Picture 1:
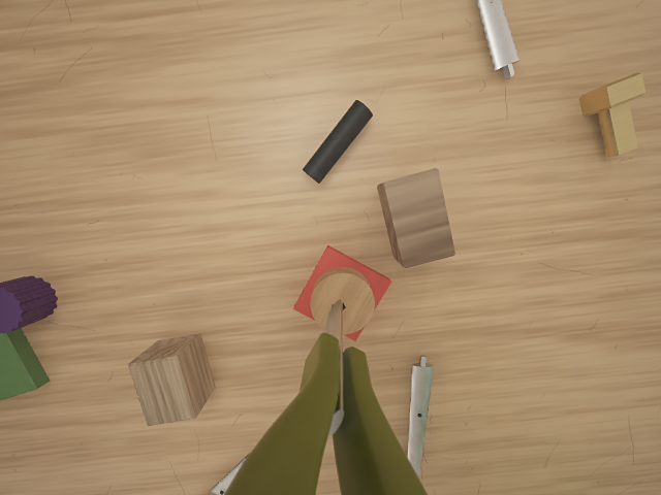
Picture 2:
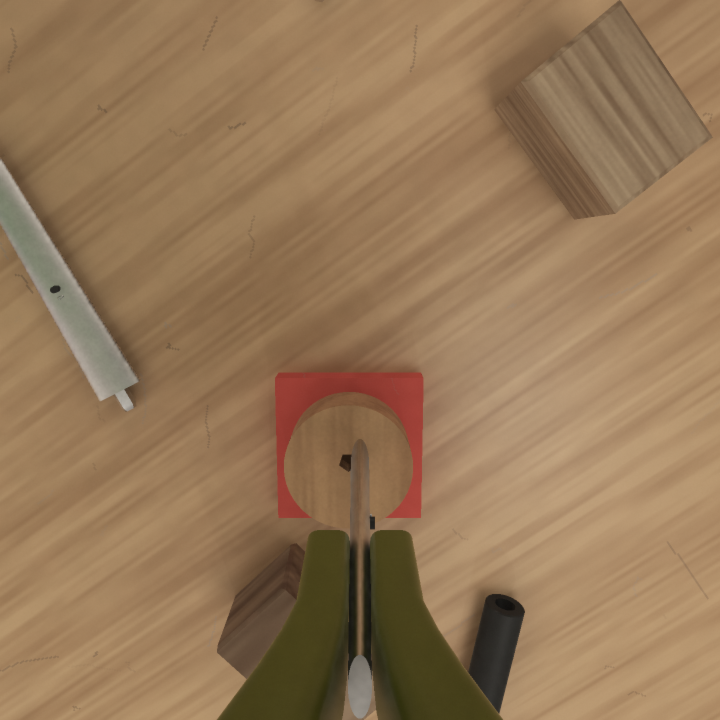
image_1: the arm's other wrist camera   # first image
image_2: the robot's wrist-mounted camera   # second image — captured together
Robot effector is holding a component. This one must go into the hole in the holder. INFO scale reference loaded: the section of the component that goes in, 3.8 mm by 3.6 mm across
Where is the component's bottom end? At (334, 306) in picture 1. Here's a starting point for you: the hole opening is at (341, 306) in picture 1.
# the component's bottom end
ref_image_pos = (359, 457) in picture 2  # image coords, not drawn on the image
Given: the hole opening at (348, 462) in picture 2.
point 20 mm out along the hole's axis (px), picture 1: (342, 325)
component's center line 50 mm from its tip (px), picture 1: (334, 369)
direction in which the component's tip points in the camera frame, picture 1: [0.00, -0.18, 0.98]
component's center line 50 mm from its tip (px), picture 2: (359, 580)
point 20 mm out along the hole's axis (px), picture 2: (346, 499)
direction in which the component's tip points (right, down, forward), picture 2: [0.00, -0.18, 0.98]
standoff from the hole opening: 0.1 mm
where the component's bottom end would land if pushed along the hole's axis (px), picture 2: (359, 456)
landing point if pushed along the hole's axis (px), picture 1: (334, 306)
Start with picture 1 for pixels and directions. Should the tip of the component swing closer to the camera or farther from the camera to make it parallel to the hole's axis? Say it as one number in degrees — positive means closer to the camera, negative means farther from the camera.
0
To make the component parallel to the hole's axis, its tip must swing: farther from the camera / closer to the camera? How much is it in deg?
0°
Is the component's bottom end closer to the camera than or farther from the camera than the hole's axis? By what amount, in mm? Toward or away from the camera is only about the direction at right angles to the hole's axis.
closer, 0.2 mm
